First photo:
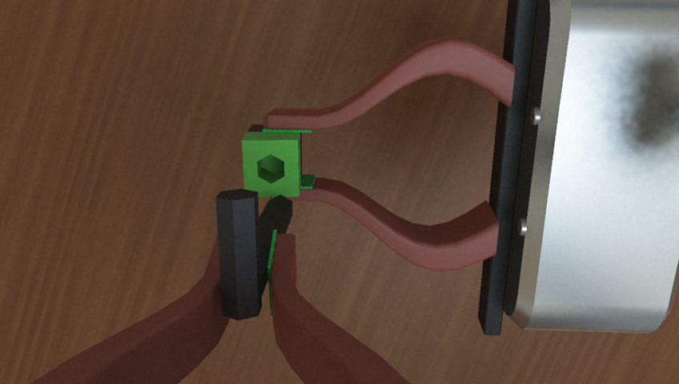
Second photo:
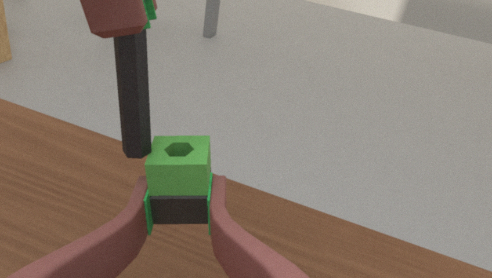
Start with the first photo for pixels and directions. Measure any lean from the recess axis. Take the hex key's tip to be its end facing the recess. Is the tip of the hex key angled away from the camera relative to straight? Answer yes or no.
yes
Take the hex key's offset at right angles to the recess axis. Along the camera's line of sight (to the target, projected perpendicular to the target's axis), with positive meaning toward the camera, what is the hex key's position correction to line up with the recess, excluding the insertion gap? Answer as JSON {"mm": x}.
{"mm": 10.8}
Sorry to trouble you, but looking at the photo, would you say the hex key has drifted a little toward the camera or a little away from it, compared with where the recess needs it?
away
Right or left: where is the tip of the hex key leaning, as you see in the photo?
right
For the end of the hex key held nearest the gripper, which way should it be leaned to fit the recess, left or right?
right
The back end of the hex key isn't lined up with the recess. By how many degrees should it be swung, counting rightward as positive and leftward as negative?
+4°
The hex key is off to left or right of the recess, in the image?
Right
